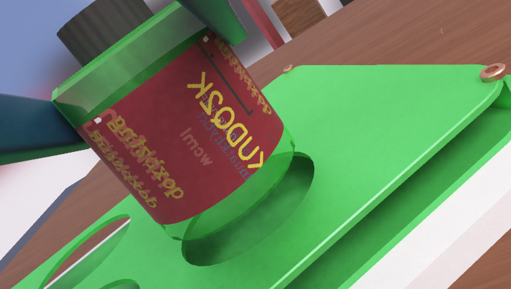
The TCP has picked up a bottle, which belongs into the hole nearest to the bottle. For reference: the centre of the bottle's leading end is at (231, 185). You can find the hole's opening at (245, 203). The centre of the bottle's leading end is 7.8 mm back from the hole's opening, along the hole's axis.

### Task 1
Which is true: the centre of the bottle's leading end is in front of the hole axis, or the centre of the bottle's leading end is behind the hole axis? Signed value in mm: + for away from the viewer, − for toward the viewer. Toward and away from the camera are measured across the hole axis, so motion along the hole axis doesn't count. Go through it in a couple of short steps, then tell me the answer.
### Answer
Leading end at (231, 185), hole at (245, 203)
Gap along the axis ≈ 7.8 mm
Pushed straight in, it lands at (244, 202)
Its miss has a component of 0.9 px away from the viewer
Scale that way ≈ 1.23 px/mm
Offset = 0.9 / 1.23 = 0.7 mm
So: 0.7

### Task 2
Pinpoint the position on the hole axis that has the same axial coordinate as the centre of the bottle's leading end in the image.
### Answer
(232, 186)

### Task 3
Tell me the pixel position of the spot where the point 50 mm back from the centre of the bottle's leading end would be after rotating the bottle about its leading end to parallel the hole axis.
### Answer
(137, 64)

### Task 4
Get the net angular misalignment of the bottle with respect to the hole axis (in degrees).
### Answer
0°
